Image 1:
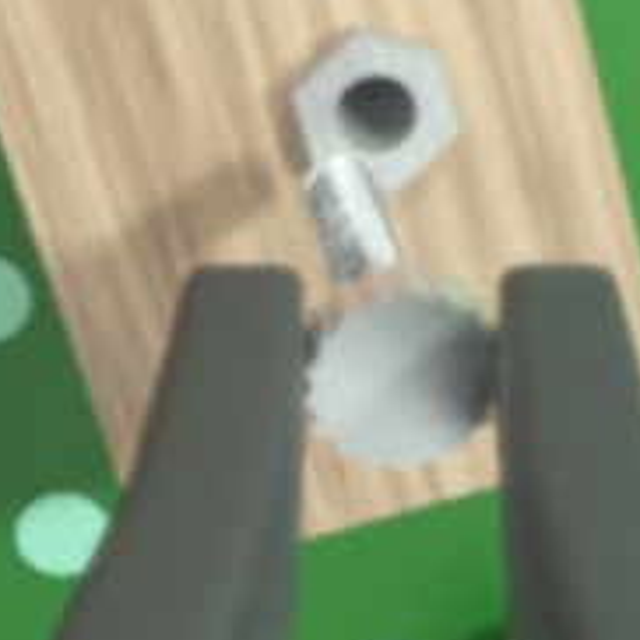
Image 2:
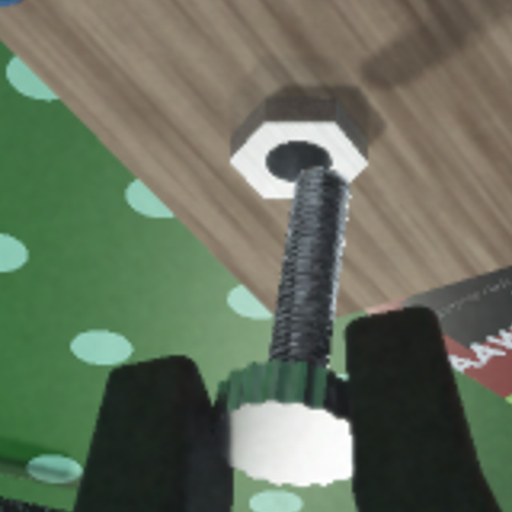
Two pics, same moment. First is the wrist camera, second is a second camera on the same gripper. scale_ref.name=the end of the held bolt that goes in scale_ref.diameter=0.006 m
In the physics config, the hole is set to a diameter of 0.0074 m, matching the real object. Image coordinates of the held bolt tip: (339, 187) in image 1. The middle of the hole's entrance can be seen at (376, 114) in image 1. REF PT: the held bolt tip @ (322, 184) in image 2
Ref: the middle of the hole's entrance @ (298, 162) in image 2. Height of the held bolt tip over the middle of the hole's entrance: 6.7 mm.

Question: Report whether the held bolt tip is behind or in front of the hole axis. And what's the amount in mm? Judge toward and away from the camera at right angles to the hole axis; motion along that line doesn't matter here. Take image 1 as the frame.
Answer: 3.3 mm behind
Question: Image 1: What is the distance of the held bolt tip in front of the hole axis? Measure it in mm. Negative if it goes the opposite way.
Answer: -3.3
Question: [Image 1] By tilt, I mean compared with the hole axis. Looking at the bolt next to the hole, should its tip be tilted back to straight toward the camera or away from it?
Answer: Its tip should be tilted back away from the camera.
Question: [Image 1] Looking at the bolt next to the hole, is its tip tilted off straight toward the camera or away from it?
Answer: Its tip is tilted off toward the camera.
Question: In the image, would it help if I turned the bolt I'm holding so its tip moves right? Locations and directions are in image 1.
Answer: Yes
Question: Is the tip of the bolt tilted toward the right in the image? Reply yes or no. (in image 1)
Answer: no
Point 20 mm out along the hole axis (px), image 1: (394, 211)
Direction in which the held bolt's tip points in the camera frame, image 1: [-0.18, -0.31, 0.93]
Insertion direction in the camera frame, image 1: [-0.08, -0.27, 0.96]
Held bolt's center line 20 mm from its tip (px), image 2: (300, 345)
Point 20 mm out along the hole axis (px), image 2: (297, 316)
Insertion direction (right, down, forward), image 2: [0.01, -0.72, 0.69]
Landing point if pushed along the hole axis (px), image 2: (322, 135)
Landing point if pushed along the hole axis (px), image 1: (335, 156)
